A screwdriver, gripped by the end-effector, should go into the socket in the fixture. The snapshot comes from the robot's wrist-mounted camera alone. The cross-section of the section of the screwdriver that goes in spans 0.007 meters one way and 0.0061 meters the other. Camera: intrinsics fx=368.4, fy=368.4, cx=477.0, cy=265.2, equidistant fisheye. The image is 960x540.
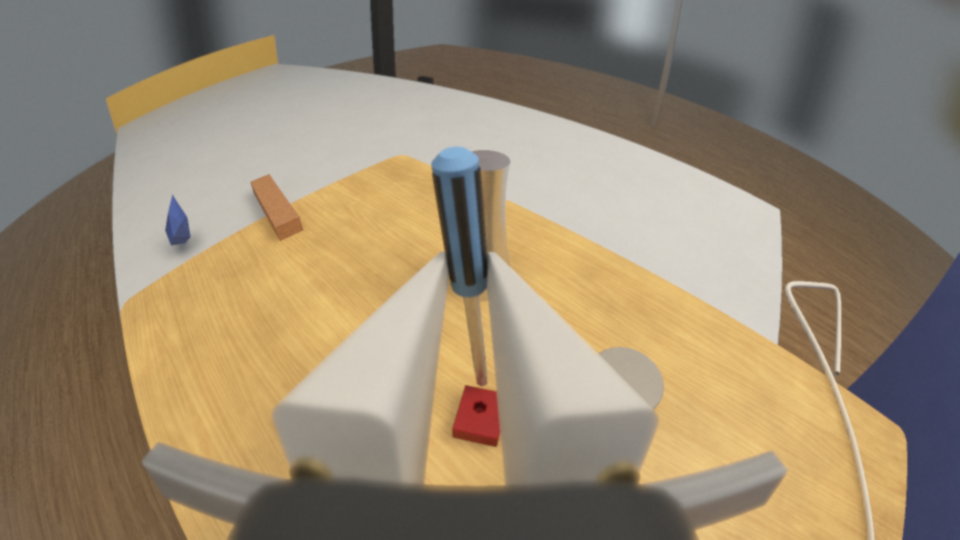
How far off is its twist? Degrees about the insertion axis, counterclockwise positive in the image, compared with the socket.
+13
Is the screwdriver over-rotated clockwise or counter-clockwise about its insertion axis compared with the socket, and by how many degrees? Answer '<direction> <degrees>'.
counter-clockwise 13
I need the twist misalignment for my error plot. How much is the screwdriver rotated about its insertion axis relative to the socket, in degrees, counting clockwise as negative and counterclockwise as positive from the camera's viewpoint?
13°
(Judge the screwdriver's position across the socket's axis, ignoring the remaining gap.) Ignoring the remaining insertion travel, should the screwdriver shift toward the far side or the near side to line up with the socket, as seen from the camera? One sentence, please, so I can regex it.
It should shift toward the near side.
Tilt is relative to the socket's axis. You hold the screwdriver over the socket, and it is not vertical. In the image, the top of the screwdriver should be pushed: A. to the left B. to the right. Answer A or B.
B
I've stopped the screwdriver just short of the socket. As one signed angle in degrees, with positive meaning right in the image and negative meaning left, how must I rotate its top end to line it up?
6°
